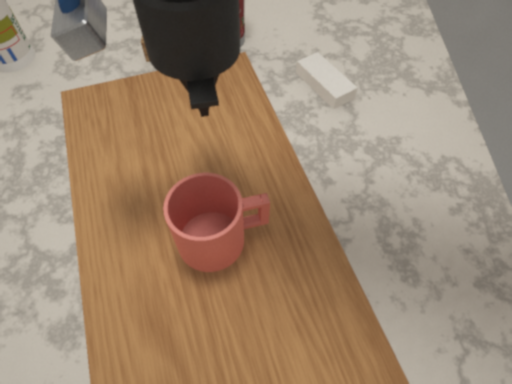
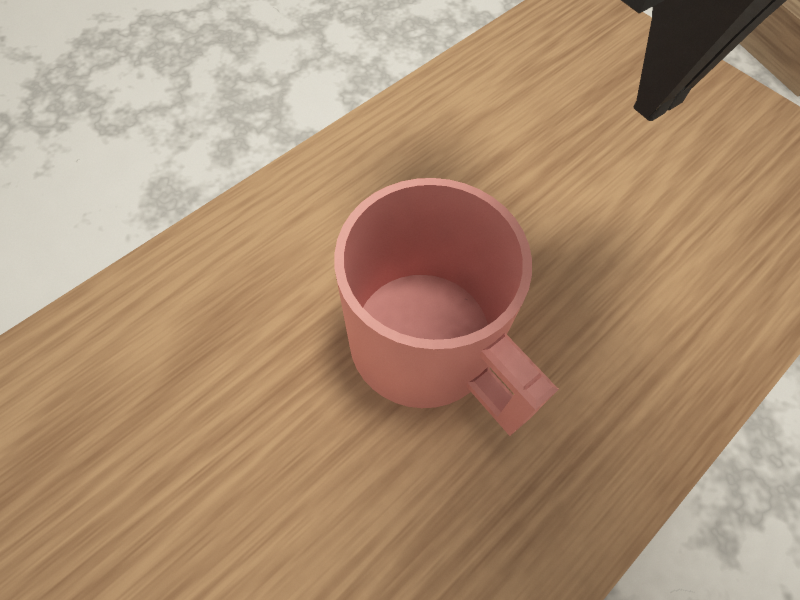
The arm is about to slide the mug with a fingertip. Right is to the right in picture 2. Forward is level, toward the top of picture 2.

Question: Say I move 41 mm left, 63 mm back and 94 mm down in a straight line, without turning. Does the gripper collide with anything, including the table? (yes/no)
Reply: yes
